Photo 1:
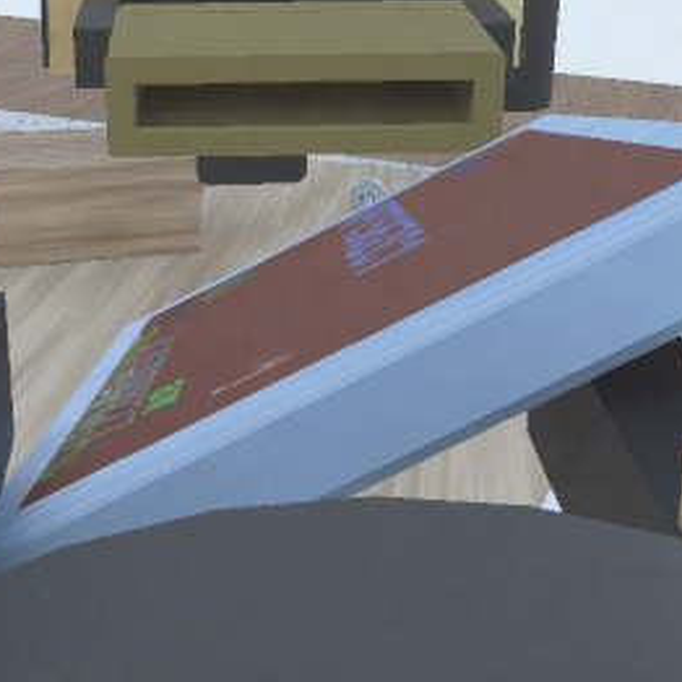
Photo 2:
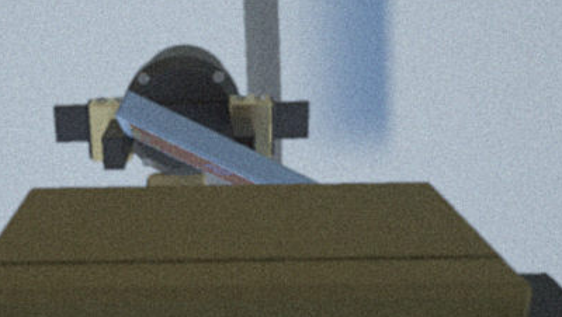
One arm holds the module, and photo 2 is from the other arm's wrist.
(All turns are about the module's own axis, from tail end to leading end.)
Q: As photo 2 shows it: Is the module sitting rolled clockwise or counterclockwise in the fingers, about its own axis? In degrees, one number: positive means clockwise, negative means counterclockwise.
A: 26
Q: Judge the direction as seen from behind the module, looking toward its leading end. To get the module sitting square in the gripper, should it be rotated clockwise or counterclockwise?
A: Clockwise
